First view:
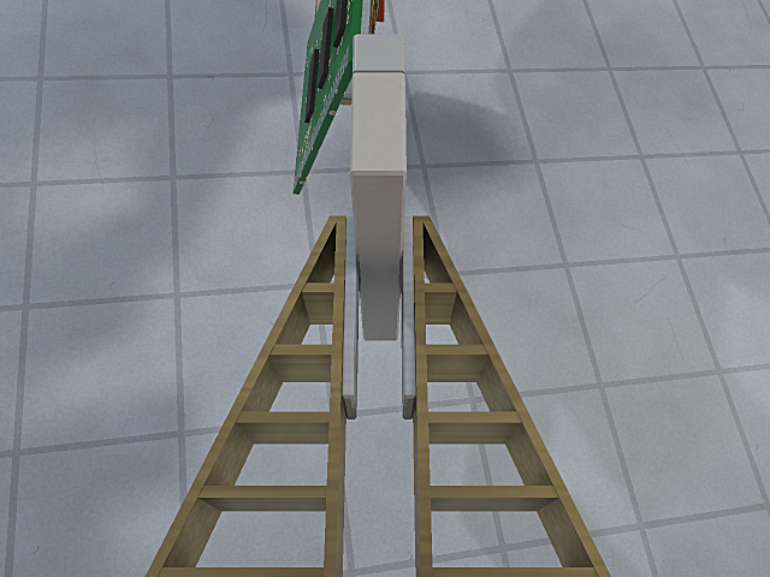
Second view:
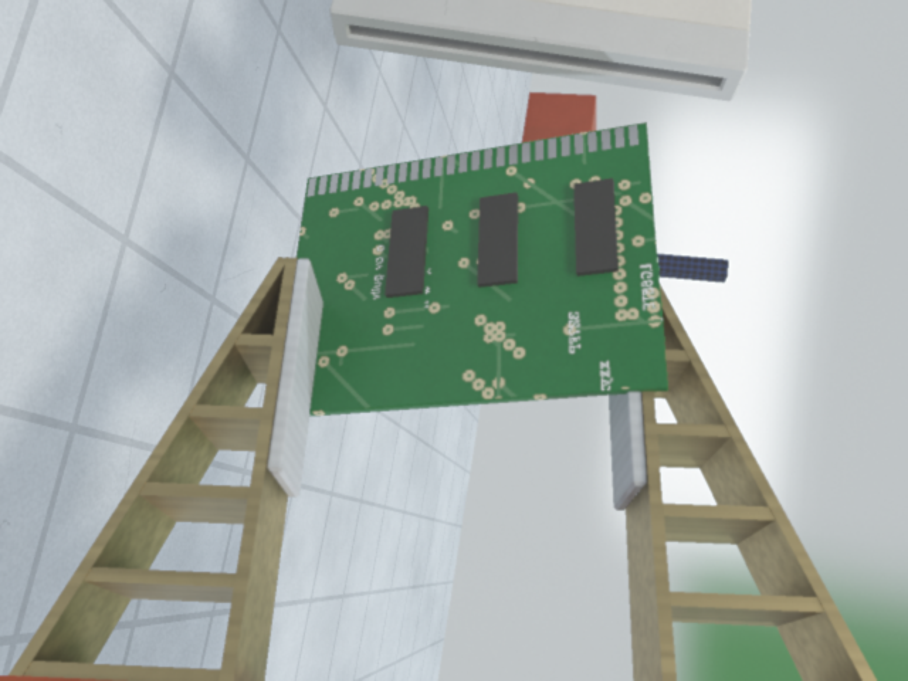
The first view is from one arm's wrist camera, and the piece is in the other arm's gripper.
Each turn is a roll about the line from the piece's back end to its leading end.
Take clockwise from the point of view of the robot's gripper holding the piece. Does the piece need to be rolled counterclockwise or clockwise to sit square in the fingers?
Clockwise
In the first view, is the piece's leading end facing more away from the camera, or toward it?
Toward
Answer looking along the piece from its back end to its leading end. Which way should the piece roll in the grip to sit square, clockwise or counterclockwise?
Clockwise
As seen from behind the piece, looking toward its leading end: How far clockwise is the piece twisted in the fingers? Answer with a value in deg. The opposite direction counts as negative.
-17
